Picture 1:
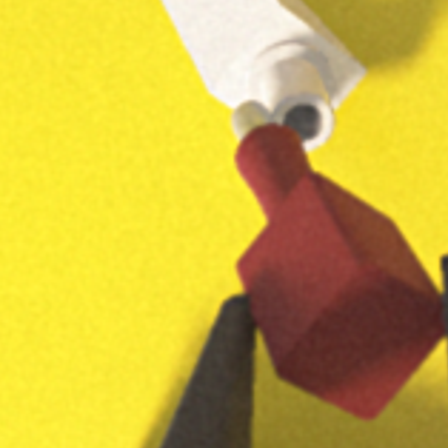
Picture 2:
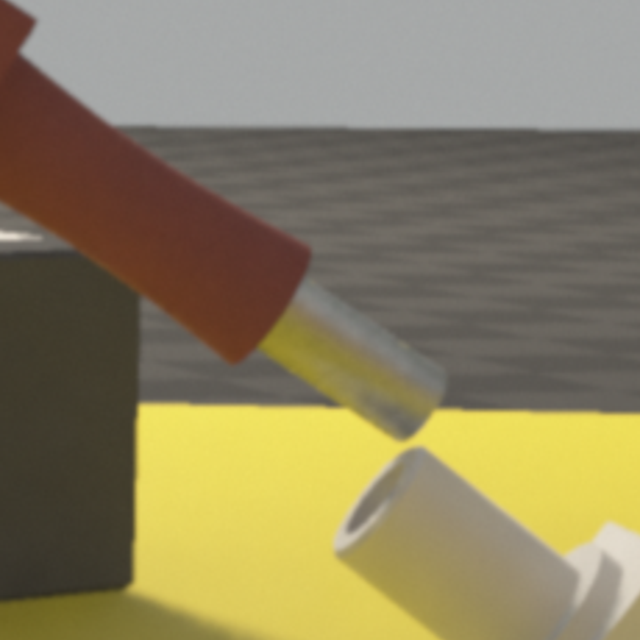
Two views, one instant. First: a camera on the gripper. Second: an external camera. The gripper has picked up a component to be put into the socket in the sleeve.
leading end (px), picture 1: (250, 118)
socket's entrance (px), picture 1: (303, 123)
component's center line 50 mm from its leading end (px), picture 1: (352, 315)
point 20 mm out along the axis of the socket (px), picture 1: (325, 189)
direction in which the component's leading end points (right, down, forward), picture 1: [-0.33, -0.47, 0.82]
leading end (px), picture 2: (423, 408)
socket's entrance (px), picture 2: (374, 498)
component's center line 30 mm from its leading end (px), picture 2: (38, 150)
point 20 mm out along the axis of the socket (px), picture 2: (128, 304)
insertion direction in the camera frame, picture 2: [0.77, 0.61, 0.17]
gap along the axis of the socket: 0.4 mm
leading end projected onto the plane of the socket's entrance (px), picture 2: (427, 411)
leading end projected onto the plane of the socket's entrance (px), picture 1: (250, 116)
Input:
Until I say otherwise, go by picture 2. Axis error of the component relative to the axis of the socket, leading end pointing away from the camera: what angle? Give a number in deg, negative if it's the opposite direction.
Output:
4
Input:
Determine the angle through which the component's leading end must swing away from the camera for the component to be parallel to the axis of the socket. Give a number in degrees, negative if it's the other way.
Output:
-4
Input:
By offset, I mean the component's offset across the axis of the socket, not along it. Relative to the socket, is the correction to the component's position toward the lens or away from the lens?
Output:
Toward the lens
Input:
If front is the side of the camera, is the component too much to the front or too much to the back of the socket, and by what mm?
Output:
Too much to the back, 3.7 mm.
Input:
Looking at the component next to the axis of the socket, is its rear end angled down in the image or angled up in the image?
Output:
down
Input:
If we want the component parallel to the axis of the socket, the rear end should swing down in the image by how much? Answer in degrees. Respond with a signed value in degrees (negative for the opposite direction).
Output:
-5
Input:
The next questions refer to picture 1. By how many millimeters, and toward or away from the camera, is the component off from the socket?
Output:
3.0 mm toward the camera.
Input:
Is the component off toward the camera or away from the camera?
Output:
toward the camera
